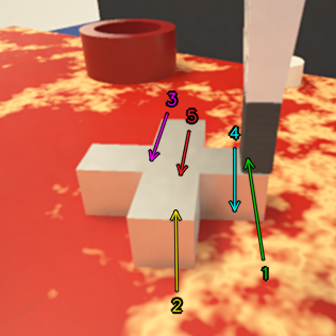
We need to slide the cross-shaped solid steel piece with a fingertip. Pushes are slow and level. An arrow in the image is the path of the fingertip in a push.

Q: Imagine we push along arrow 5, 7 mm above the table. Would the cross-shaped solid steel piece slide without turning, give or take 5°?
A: Yes
